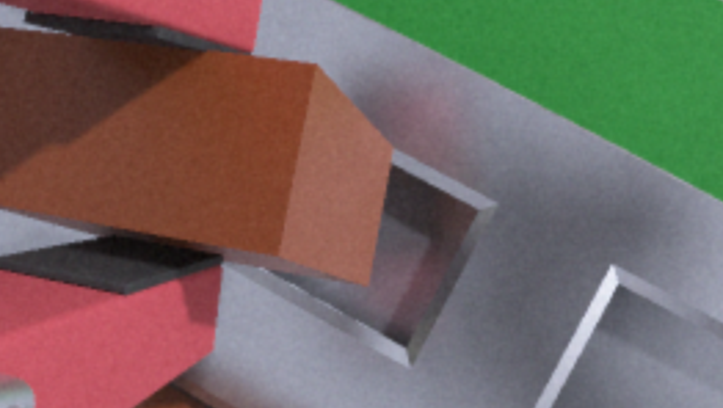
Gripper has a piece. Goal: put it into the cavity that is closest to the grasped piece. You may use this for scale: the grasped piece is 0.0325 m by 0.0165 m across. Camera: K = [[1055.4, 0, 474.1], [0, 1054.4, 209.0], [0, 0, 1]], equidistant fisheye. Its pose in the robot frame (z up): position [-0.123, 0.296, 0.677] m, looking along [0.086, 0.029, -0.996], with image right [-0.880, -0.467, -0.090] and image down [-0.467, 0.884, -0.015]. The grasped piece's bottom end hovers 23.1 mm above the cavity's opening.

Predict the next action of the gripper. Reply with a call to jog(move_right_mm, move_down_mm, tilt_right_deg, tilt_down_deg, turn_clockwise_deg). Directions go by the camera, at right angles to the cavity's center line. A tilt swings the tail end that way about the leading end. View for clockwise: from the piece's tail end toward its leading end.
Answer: jog(3.4, 2.2, 1, 7, 19)
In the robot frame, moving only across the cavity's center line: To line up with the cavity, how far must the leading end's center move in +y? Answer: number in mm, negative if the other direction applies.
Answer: 0.3
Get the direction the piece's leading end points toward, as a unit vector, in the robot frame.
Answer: [-0.07, 0.10, -0.99]
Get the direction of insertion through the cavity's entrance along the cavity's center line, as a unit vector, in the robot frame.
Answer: [0.00, 0.00, -1.00]
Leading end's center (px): x=249, y=195
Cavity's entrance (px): x=322, y=215
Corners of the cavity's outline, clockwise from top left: x=244, y=85, x=478, y=209, x=404, y=349, x=176, y=221
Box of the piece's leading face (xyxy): [116, 111, 393, 287]
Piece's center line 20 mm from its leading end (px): x=189, y=165
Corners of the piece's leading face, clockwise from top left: x=143, y=111, x=393, y=147, x=368, y=287, x=116, y=241
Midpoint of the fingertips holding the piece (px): x=180, y=150
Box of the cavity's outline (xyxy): [176, 85, 478, 349]
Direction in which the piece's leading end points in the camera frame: [0.10, 0.14, 0.98]
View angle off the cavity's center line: 13°
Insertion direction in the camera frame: [0.09, 0.01, 1.00]
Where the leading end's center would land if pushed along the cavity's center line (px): x=298, y=200
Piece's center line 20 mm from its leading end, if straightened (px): x=191, y=190
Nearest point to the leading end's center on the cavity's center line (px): x=277, y=213
